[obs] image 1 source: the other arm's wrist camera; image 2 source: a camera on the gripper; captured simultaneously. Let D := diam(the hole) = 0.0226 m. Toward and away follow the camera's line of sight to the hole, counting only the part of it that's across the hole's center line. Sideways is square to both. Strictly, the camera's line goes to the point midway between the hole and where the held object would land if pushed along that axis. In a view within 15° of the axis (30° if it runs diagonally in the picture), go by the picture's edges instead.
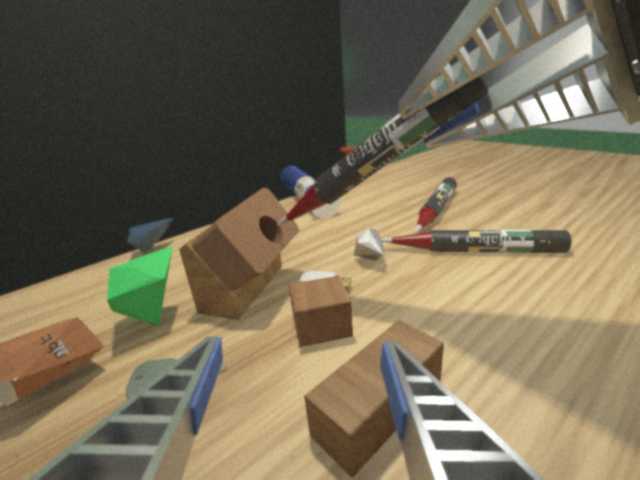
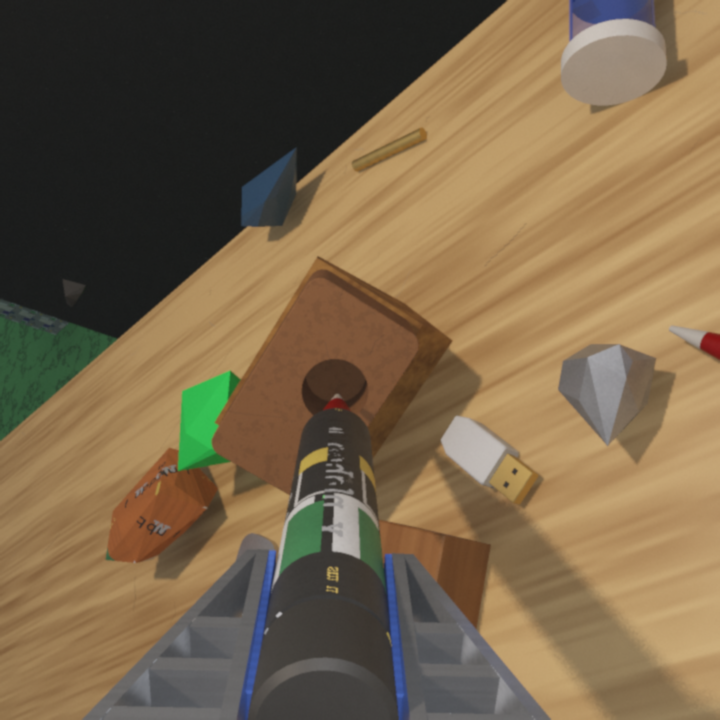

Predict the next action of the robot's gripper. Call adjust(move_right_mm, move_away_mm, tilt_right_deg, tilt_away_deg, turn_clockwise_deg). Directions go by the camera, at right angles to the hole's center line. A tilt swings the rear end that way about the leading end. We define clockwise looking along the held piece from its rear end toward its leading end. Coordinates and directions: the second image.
adjust(-0.9, 0.0, 0, 0, 0)
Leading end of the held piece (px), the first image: [278, 225]
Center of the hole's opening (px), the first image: [271, 229]
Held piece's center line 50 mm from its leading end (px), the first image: [330, 186]
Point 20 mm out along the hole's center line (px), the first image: [290, 215]
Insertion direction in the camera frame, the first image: [-0.72, 0.47, 0.51]
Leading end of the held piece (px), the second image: [337, 396]
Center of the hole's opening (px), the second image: [334, 391]
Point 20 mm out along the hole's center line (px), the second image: [334, 408]
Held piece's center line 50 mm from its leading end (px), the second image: [335, 449]
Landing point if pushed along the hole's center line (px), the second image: [337, 391]
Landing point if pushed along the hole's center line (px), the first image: [272, 229]

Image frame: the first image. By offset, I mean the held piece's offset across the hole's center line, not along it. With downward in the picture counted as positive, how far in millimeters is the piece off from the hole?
+0.8 mm
